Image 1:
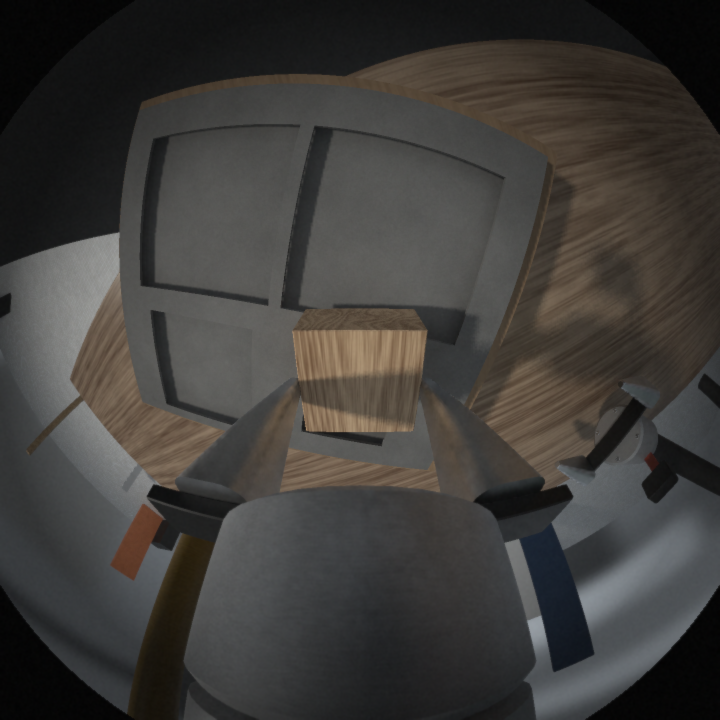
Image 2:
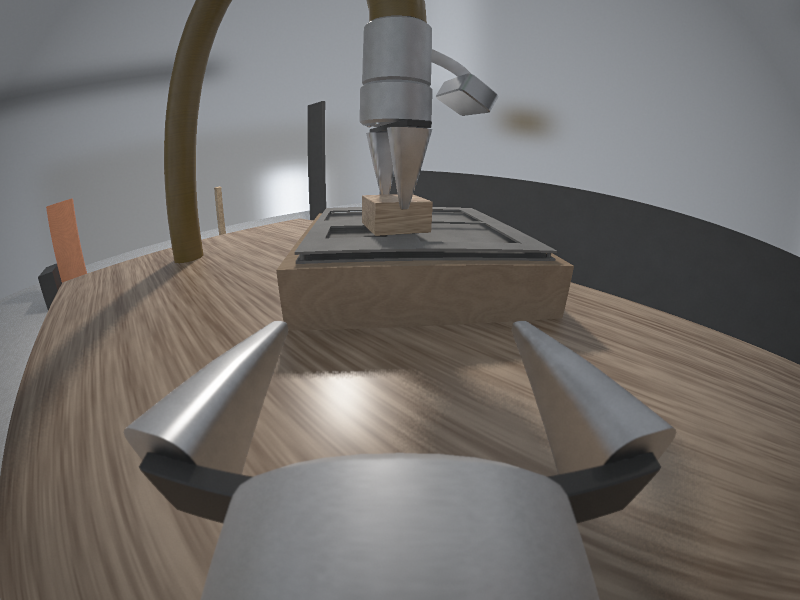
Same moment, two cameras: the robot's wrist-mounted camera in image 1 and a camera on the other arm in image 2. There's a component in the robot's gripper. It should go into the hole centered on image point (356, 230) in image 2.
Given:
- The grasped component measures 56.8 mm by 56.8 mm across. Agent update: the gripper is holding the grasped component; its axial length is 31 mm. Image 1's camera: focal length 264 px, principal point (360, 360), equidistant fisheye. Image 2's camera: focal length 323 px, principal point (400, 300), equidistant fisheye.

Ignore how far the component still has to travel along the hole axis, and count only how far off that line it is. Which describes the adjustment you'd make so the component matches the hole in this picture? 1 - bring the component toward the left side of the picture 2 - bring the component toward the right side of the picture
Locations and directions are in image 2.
1
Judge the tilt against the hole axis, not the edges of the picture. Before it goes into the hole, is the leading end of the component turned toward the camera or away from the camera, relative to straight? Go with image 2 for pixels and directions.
away
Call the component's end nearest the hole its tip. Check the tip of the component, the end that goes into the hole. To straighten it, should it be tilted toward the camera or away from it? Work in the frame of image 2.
Toward the camera
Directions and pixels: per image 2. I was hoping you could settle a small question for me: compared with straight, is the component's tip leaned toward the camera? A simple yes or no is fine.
No
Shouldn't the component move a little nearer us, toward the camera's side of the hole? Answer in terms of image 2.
Yes
